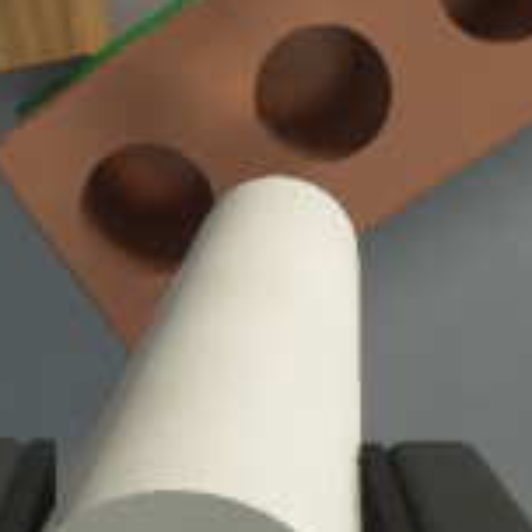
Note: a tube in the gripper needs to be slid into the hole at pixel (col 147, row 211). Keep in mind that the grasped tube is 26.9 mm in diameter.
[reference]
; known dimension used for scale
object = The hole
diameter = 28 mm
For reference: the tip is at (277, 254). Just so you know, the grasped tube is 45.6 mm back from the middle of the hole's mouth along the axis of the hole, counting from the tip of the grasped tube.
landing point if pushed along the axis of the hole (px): (266, 201)
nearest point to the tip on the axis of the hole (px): (132, 266)
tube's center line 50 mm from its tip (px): (253, 354)
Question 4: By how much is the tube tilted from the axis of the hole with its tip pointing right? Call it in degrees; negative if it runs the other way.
6.5
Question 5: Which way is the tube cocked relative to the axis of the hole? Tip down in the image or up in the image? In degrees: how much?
up, 1.2°
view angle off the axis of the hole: 12.1°
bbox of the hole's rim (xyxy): [79, 143, 215, 276]
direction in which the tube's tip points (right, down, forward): [0.07, -0.26, 0.96]
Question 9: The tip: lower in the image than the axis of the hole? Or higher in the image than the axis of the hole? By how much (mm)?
higher, 1.8 mm
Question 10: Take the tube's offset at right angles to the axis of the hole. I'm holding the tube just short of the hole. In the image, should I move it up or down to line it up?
down
